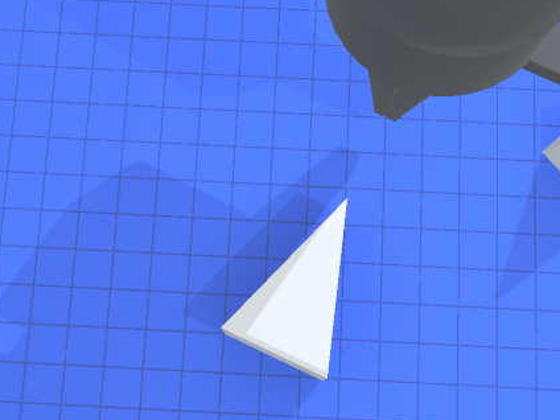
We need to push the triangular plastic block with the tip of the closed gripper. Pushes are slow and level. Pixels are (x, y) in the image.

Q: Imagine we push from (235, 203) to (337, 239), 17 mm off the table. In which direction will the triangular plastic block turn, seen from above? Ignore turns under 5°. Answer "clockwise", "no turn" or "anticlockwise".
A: clockwise
